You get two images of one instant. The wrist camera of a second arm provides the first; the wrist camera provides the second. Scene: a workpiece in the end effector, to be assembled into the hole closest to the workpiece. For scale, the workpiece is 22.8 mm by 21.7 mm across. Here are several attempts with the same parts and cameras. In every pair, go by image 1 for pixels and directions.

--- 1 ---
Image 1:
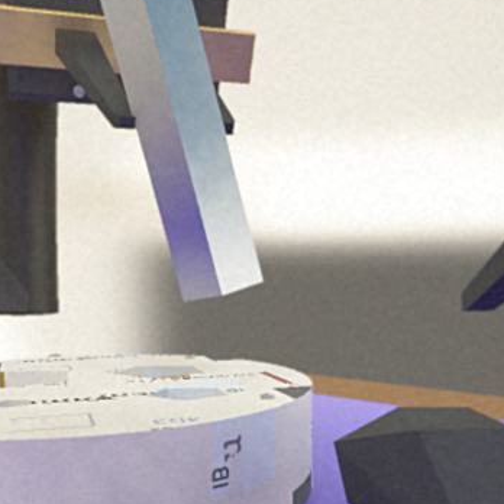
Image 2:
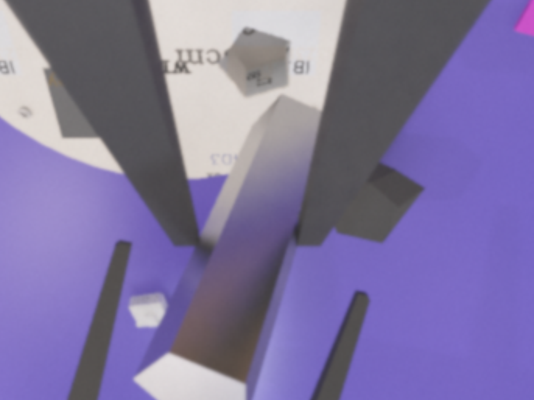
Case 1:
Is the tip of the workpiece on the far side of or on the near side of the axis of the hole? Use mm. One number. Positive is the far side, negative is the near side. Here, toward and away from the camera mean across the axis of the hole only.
-2.8
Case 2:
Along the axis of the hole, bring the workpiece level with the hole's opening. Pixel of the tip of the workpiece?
(224, 393)
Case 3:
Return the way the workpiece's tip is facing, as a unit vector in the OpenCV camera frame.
[0.25, 0.95, 0.18]
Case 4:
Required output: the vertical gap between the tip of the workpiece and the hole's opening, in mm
29.8

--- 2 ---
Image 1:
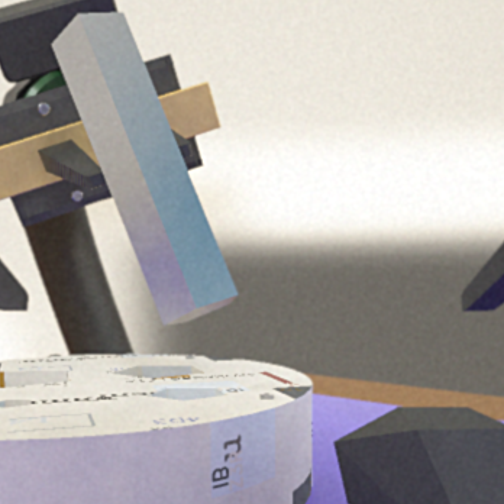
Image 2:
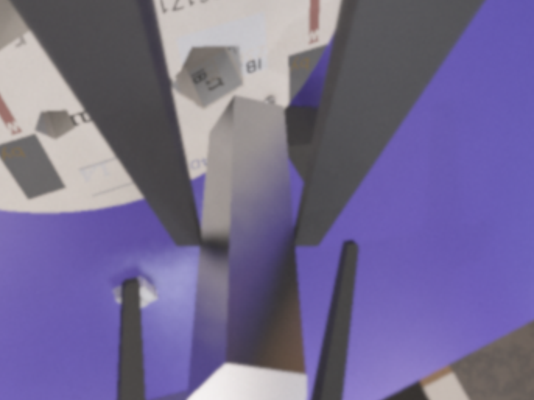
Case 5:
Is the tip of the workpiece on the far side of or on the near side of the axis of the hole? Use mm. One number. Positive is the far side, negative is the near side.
-0.9
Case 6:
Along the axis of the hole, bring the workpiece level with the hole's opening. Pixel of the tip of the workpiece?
(203, 392)
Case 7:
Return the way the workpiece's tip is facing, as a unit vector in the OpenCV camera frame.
[0.37, 0.93, -0.04]
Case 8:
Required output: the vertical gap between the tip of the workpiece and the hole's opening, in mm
23.7

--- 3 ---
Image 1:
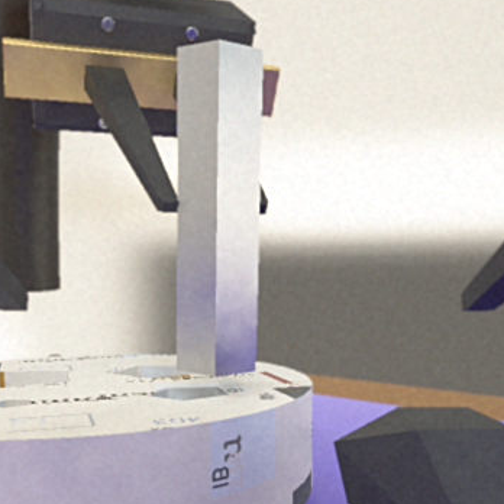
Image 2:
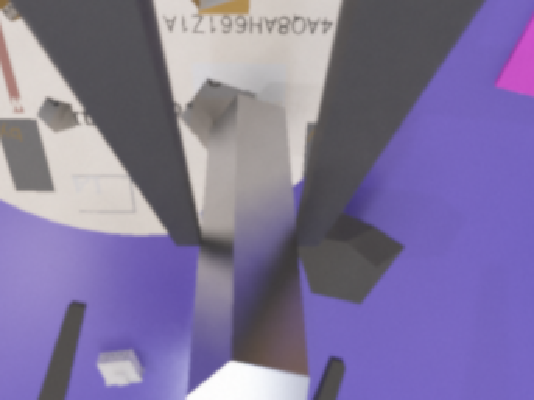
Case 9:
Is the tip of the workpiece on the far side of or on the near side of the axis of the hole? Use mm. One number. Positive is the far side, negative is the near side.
+1.8
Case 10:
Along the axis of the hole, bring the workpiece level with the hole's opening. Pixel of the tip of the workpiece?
(216, 390)
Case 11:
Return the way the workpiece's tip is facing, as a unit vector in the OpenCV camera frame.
[-0.02, 0.99, 0.17]
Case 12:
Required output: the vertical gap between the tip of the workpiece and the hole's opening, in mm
6.8

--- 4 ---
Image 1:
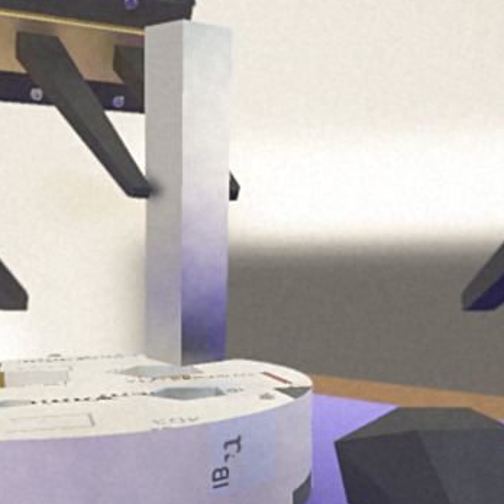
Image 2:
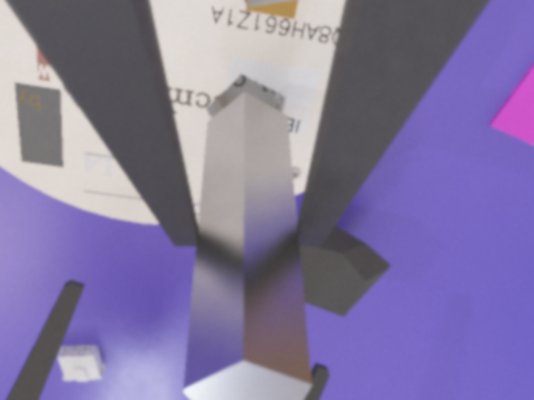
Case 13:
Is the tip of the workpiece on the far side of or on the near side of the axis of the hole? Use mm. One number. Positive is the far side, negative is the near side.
+0.2
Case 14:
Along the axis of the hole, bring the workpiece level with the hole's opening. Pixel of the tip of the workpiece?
(187, 392)
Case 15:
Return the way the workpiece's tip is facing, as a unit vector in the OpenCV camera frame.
[-0.03, 0.98, 0.21]
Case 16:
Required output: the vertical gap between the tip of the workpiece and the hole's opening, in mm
10.5

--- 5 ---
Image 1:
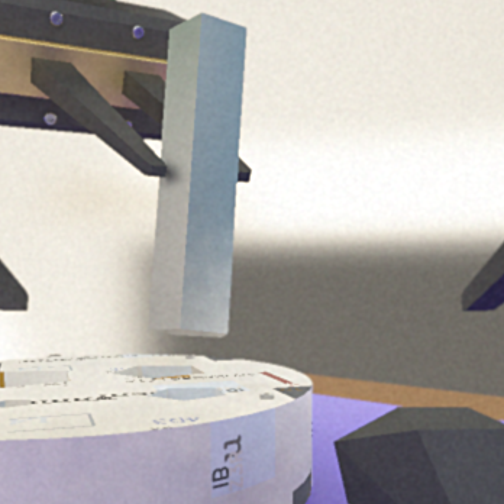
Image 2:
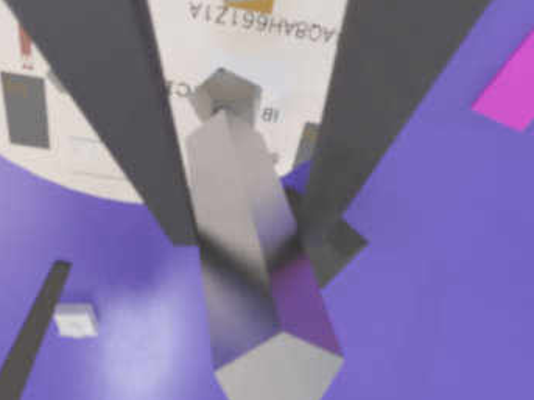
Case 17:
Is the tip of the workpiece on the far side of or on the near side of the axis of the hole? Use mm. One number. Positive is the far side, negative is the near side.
-3.7
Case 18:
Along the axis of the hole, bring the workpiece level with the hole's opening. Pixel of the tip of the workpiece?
(191, 394)
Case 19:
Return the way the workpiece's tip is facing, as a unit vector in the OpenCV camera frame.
[-0.06, 1.00, -0.07]
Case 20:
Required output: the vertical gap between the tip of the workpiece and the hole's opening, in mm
17.7
